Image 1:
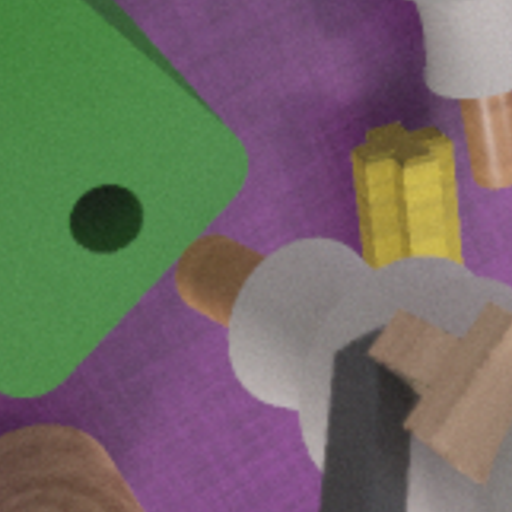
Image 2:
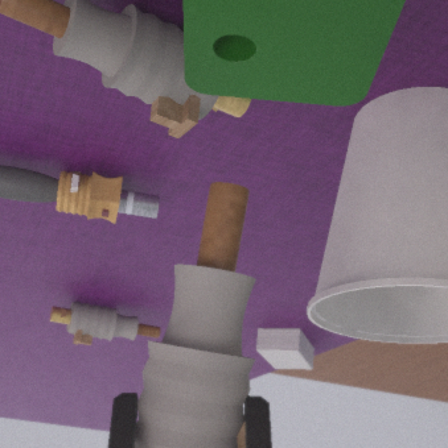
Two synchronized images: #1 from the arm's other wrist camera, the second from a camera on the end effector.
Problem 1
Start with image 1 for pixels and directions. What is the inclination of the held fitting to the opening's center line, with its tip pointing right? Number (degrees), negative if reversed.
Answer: -14
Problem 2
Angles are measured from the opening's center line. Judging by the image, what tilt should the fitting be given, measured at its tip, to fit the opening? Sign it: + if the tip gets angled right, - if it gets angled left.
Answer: 14°
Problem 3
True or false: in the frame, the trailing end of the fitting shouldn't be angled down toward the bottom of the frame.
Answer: False
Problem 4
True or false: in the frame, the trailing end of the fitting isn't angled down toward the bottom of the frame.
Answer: True
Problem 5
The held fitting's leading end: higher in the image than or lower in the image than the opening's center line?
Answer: higher
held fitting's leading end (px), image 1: (208, 271)
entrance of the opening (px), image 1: (107, 219)
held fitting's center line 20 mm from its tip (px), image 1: (327, 335)
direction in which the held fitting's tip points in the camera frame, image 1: [-0.63, -0.34, 0.70]
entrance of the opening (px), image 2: (234, 49)
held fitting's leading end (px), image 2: (230, 187)
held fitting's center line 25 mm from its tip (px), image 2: (207, 317)
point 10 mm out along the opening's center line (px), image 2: (230, 97)
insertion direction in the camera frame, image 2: [0.09, -0.98, 0.17]
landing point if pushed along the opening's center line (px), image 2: (240, 68)
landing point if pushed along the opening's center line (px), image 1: (133, 171)
